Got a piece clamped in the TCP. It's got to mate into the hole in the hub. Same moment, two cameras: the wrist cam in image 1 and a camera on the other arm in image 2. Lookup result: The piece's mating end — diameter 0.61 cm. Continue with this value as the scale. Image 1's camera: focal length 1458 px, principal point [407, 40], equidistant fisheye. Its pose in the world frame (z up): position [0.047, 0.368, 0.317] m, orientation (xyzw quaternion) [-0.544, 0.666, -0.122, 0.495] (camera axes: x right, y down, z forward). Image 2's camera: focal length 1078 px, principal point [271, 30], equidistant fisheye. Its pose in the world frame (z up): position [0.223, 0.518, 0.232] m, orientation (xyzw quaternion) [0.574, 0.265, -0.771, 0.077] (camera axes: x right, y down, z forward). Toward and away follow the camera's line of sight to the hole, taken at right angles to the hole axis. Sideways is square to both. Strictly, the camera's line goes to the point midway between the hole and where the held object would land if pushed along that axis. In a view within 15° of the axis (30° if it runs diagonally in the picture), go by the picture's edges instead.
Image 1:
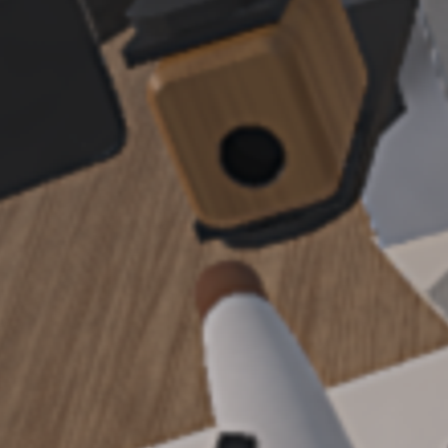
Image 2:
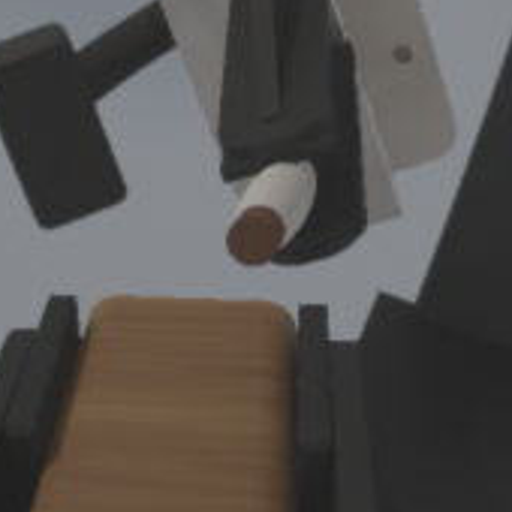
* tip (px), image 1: [227, 289]
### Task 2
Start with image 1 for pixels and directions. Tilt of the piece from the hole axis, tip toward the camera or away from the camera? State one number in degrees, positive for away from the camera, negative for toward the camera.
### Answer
+8
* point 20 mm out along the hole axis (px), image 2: [228, 258]
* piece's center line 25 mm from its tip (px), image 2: [275, 205]
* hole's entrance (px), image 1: [251, 156]
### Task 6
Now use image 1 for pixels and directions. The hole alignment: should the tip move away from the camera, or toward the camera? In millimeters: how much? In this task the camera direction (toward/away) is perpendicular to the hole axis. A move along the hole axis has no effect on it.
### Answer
0.8 mm toward
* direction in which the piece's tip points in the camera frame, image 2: [-0.11, 0.01, -0.99]
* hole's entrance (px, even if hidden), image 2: [216, 369]
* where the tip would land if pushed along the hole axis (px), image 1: [272, 172]
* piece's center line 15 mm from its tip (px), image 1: [258, 374]
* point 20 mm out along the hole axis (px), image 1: [215, 240]
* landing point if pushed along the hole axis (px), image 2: [242, 382]
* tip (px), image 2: [251, 242]
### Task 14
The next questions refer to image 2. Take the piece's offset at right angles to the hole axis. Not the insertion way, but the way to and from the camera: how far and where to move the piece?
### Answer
1.2 mm closer to the camera
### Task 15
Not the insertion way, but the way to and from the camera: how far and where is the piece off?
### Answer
1.2 mm too far from the camera
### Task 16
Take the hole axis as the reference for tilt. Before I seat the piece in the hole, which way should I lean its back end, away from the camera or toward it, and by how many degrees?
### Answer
Toward the camera, by 18 degrees.
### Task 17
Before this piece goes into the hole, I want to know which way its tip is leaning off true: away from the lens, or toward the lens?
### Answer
Toward the lens
